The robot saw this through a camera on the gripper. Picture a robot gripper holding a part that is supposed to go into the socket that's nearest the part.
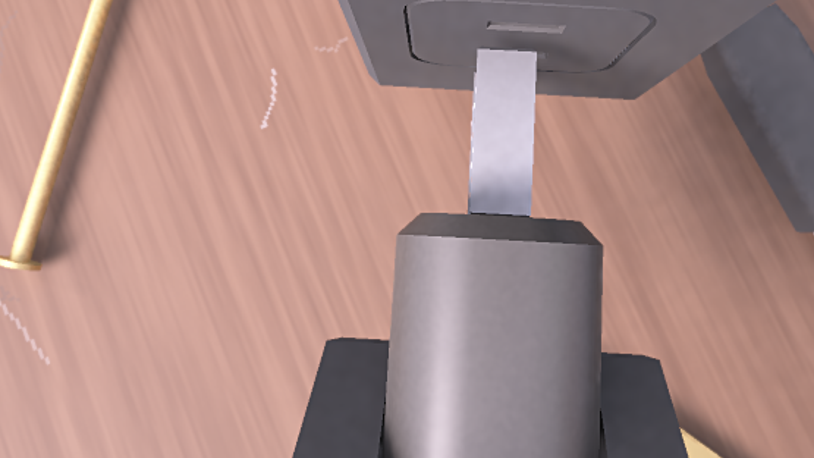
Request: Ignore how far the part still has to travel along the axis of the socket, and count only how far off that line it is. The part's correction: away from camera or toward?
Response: Toward the camera.

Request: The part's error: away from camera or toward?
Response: Away from the camera.

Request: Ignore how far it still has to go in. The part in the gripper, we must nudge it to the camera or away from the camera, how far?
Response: To the camera, 3 mm.

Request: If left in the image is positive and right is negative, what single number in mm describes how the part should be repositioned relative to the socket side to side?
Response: -2 mm

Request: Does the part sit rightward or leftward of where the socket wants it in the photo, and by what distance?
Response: Leftward, 2 mm
